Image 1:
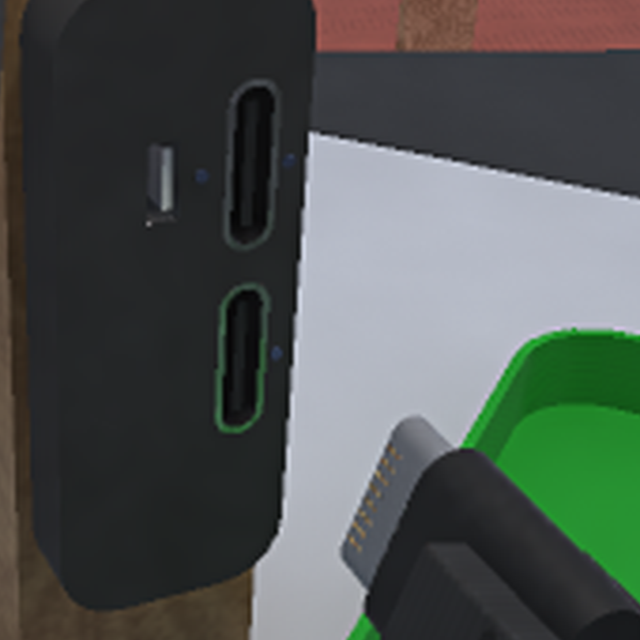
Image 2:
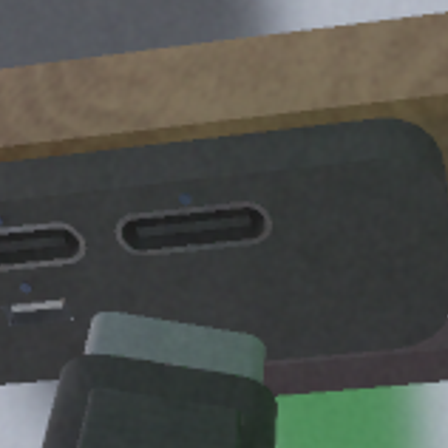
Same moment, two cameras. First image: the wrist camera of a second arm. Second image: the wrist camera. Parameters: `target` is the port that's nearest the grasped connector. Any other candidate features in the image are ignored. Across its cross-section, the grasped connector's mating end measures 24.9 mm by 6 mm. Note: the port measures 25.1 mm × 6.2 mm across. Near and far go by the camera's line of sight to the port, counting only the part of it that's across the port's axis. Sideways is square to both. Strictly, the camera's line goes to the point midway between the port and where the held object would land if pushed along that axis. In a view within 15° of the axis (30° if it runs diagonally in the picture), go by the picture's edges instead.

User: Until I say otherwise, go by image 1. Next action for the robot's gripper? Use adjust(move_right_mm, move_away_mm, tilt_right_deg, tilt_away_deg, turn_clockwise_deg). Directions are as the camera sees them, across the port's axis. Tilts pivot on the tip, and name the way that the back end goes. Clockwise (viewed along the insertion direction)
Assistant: adjust(-2.2, -5.0, 1, 1, -19)
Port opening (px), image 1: (241, 359)
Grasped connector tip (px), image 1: (382, 490)
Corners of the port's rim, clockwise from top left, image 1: (226, 294), (263, 286), (255, 422), (220, 430)
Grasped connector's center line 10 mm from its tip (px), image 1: (419, 531)
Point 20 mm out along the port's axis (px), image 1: (302, 426)
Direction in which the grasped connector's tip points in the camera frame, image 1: [-0.35, -0.49, 0.80]
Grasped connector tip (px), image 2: (179, 337)
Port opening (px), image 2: (193, 229)
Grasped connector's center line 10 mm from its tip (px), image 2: (171, 386)
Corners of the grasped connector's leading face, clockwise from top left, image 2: (93, 307), (267, 336), (260, 366), (92, 339)
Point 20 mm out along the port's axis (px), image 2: (181, 301)
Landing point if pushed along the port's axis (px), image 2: (201, 202)
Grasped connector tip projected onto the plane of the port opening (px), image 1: (268, 367)
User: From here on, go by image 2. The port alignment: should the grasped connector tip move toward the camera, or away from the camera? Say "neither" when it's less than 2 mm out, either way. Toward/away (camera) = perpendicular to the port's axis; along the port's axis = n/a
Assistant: Away
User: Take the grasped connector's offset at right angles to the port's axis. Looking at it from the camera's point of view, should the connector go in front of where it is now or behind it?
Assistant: behind
